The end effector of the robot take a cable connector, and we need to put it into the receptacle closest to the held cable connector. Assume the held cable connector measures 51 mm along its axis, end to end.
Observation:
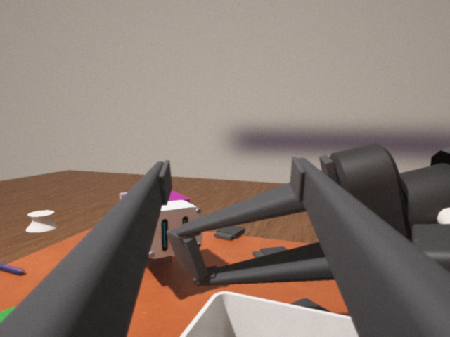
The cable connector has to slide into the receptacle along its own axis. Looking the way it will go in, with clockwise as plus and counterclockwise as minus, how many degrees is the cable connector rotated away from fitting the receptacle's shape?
-17.3°

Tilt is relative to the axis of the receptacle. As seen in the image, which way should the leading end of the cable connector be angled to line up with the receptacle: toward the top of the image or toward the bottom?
top

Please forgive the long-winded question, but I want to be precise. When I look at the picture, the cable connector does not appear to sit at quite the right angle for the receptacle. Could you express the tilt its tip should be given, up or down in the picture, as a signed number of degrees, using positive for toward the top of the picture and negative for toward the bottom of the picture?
+6.6°

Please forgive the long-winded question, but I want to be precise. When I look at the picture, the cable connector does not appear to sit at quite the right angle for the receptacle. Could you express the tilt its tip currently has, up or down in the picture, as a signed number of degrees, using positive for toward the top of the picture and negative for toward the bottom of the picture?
-6.6°
